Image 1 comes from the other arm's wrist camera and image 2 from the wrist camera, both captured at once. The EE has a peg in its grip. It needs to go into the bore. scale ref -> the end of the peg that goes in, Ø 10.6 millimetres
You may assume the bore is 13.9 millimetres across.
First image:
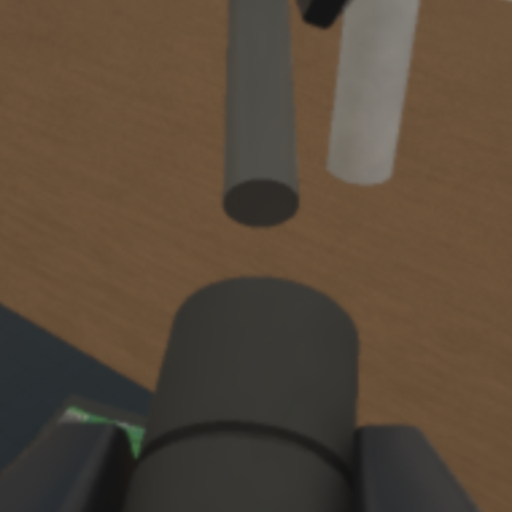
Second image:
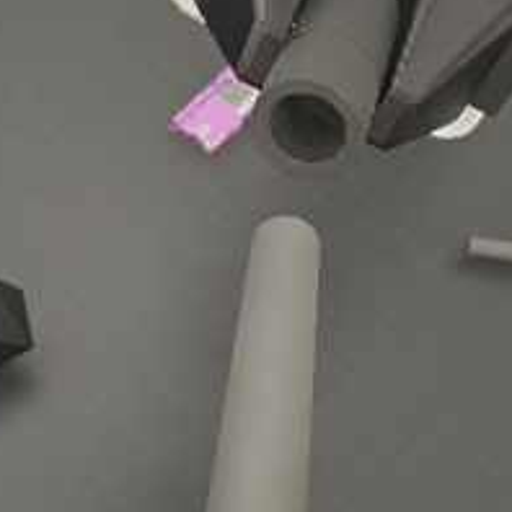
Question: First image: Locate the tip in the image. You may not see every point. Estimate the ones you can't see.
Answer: (261, 204)

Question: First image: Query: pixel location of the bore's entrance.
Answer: (266, 337)

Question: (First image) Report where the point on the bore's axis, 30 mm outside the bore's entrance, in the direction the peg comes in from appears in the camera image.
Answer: (291, 168)

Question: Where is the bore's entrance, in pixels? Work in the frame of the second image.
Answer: (306, 132)

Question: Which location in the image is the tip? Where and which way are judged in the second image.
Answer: (286, 244)

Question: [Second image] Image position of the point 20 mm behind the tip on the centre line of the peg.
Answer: (276, 328)

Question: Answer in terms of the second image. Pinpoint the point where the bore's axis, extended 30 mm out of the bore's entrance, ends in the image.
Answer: (263, 239)

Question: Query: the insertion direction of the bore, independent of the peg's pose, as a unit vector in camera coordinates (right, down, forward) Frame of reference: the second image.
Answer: [0.19, -0.69, 0.70]

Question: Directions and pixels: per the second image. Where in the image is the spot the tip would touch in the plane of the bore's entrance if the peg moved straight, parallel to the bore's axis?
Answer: (318, 154)

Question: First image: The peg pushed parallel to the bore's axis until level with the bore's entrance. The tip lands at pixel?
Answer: (234, 353)

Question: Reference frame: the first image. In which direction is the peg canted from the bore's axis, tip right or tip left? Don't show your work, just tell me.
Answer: right

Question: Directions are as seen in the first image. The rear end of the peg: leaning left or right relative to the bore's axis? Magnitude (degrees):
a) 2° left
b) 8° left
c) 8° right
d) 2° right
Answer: b

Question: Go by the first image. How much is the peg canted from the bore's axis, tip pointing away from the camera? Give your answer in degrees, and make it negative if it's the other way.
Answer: +8

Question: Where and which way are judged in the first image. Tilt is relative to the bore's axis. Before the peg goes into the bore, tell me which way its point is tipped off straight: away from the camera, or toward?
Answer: Away

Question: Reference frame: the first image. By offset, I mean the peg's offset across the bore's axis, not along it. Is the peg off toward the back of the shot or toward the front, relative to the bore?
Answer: Toward the back

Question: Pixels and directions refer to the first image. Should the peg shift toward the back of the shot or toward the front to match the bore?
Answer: Toward the front

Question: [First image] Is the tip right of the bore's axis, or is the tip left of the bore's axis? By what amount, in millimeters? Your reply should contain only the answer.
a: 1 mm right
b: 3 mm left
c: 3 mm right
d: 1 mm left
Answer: b
